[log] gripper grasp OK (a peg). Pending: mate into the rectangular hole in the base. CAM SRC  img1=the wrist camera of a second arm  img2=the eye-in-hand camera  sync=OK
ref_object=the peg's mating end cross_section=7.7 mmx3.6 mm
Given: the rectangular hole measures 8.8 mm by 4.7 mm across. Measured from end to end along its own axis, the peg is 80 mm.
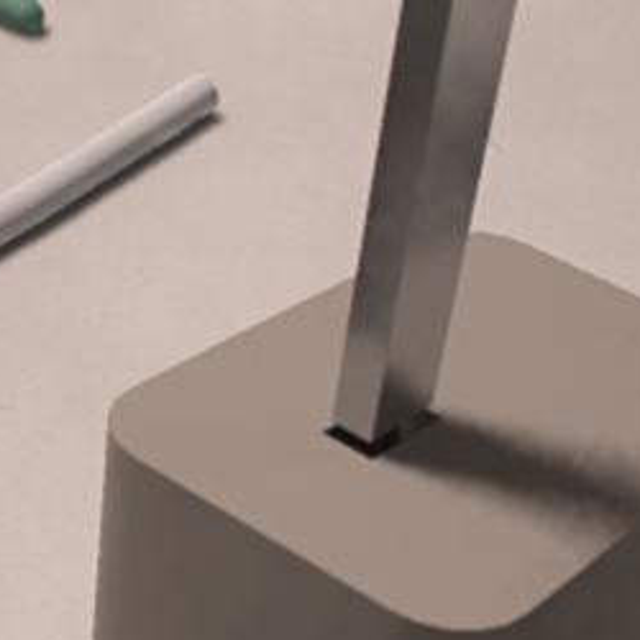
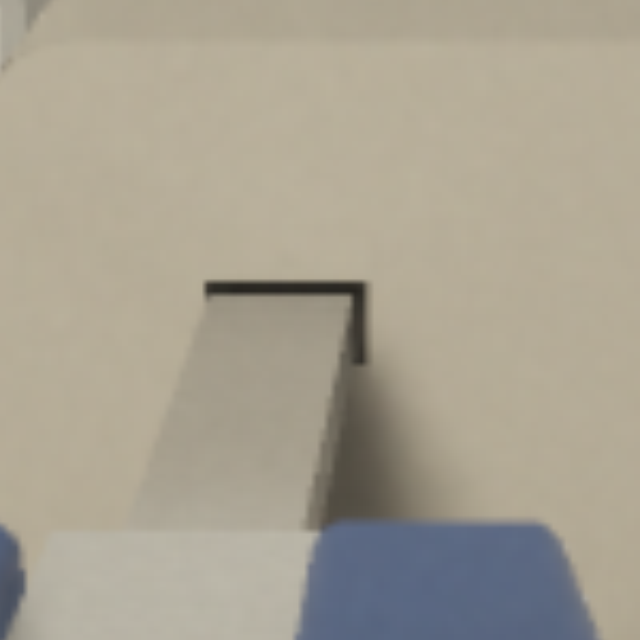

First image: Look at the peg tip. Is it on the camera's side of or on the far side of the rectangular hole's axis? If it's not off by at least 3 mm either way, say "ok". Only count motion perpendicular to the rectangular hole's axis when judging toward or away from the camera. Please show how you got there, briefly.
The first image: leading end at (382, 412), rectangular hole at (382, 424)
The second image: leading end at (281, 327), rectangular hole at (287, 322)
Let g be the gap along the axis, d the offset away from the first image's camera, and s the offset to the right in the first image
s ≈ -0.1 mm
In the first image it looks 0.9 mm out along the axis: 0.85 g + 0.53 d = 0.9
In the second image it looks 0.3 mm out along the axis: 0.24 g - 0.69 d + 0.68 s = 0.3
Solving: g = 1.1 mm, d = -0.1 mm
=> ok
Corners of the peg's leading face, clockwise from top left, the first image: (331, 420), (394, 383), (432, 403), (370, 442)
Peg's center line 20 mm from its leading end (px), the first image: (430, 158)
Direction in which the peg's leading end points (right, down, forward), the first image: [-0.13, 0.76, 0.64]
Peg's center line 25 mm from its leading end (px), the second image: (247, 451)
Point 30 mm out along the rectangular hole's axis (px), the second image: (249, 472)
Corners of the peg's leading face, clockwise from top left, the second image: (208, 294), (352, 294), (353, 360), (210, 359)
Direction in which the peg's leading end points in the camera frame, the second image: [0.01, -0.28, 0.96]
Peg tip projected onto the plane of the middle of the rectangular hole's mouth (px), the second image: (282, 322)
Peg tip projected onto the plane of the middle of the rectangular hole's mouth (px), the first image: (380, 425)

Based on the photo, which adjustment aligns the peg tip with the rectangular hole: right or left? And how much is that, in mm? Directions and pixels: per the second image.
0.2 mm right

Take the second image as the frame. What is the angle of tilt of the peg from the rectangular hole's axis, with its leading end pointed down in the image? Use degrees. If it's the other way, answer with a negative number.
0
